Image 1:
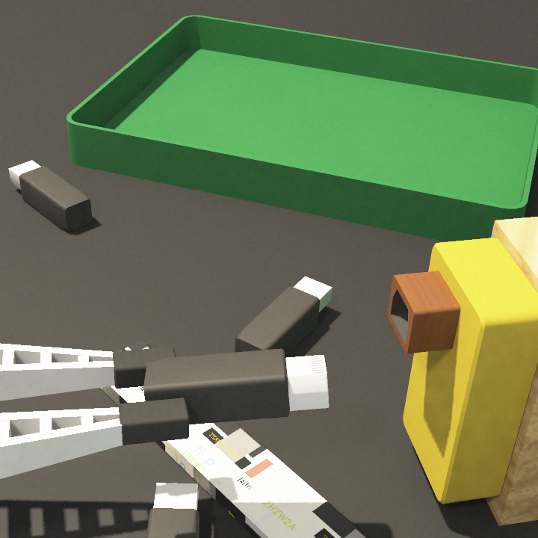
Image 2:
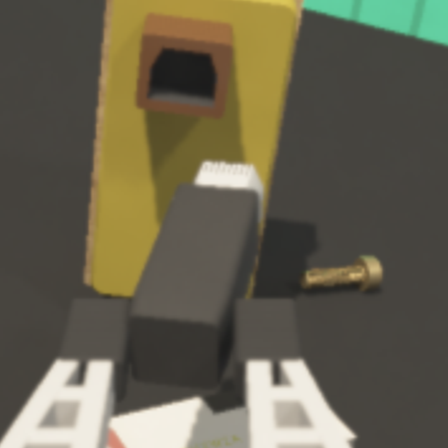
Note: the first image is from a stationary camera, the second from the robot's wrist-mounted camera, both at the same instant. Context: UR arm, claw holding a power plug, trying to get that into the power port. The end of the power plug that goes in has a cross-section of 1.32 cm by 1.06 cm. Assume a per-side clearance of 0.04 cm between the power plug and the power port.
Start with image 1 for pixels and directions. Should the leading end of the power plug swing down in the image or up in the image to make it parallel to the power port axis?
up
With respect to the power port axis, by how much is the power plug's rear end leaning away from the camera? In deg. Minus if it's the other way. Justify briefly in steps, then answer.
If it were straight, the power plug would be seen about 76° from end-on
It's seen about 87° from end-on
Its rear end leans 87 - 76 = 11° away from the camera, so its leading end points toward the camera
So: 11
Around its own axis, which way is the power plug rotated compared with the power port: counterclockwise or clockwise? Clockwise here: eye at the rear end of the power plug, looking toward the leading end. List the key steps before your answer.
Across its leading end, its midline runs from (325, 363) to (327, 393)
Matched to the power port, that would run from (325, 365) to (326, 392)
So it's rolled about 8° counterclockwise
So: counterclockwise
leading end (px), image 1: (326, 378)
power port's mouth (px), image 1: (400, 314)
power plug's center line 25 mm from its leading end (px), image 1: (239, 385)
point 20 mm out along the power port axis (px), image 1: (334, 321)
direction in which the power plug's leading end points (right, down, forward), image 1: [1.00, -0.08, 0.00]
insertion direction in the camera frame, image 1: [0.98, -0.09, 0.18]
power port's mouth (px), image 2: (183, 77)
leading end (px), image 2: (228, 187)
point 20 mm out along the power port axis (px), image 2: (180, 113)
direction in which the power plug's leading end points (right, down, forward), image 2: [0.17, -0.58, 0.79]
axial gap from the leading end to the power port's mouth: 24.5 mm
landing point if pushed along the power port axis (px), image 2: (228, 137)
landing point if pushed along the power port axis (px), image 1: (406, 369)
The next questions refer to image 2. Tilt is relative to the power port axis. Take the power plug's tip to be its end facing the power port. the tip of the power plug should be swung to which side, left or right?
left
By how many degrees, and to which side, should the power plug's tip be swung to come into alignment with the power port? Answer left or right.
10 degrees, left
